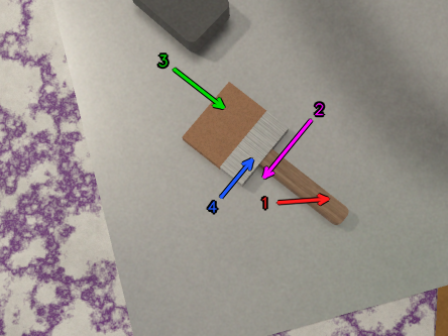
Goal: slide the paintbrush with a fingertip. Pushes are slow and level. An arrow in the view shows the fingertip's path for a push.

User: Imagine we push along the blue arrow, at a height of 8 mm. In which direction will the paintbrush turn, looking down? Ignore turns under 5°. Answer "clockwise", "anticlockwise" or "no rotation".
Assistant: no rotation
